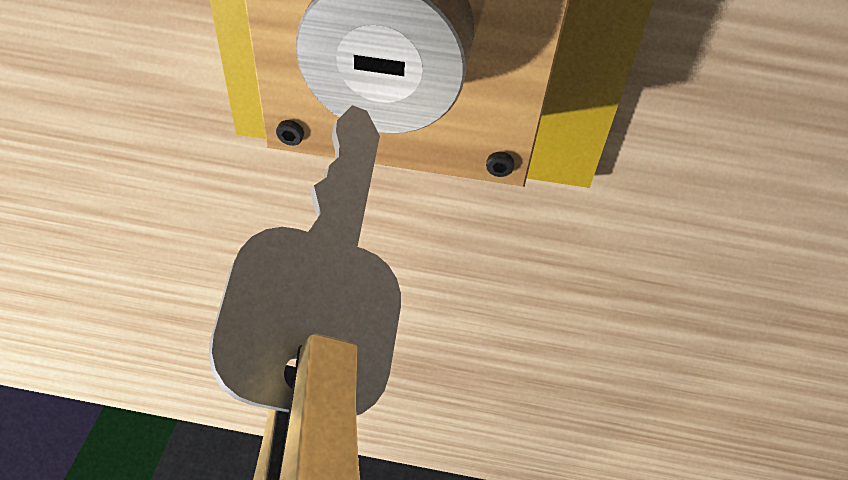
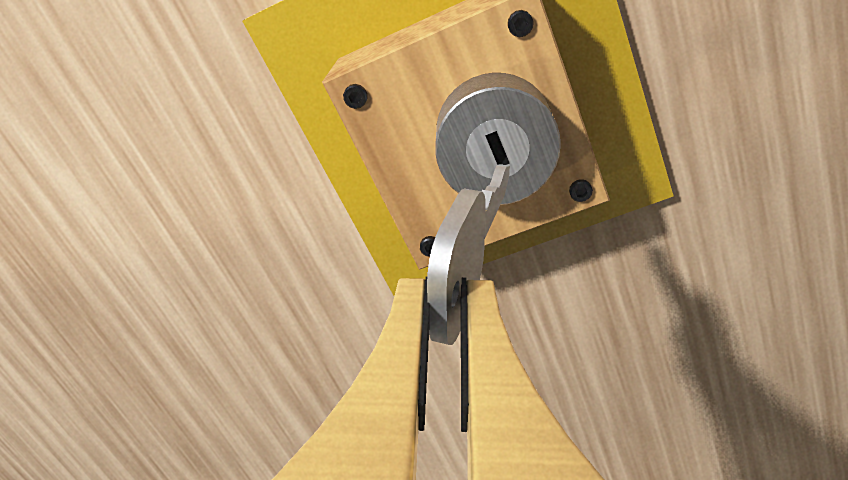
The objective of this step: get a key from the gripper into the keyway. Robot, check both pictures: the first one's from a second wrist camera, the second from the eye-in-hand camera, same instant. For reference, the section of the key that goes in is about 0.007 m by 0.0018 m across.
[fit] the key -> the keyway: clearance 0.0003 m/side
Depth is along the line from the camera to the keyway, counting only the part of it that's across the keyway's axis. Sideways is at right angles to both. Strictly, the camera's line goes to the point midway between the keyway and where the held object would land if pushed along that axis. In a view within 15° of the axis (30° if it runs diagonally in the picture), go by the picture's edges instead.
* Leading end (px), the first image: (357, 111)
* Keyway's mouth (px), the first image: (379, 65)
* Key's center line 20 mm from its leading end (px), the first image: (327, 247)
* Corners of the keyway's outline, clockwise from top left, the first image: (353, 54), (405, 61), (404, 76), (354, 69)
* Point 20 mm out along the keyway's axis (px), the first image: (347, 150)
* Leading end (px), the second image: (504, 169)
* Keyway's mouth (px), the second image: (497, 149)
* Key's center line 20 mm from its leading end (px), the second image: (475, 230)
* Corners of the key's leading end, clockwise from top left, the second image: (500, 164), (509, 165), (509, 175), (499, 173)
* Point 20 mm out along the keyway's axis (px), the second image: (504, 188)
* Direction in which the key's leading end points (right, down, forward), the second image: [0.33, -0.58, 0.74]
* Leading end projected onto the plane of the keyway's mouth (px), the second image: (500, 146)
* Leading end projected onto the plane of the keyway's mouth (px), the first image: (376, 60)
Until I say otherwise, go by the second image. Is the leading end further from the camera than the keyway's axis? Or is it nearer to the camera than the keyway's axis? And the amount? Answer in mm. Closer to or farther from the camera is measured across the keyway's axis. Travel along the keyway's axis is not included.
0.5 mm nearer
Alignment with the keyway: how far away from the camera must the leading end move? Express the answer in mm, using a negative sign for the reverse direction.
+0.5
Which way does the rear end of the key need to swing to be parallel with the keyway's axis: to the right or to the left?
Right
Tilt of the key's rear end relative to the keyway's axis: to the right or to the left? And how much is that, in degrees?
19° left
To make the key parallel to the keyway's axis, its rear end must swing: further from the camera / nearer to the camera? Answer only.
Nearer
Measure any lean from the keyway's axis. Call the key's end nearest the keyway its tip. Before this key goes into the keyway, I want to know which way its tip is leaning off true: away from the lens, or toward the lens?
Toward the lens
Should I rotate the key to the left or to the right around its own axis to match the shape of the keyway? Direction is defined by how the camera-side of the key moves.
Left
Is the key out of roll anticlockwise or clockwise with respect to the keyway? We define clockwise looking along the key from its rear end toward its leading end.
Clockwise
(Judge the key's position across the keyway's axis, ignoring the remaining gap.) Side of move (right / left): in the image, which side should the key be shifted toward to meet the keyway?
Left
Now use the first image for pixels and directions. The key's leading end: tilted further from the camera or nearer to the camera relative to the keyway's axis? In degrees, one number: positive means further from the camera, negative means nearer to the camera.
-18
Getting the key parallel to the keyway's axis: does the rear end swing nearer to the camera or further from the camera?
Nearer
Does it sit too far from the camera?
No.
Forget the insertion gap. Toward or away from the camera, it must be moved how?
Away from the camera
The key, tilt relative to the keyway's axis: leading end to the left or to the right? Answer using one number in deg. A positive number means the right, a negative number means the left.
-7
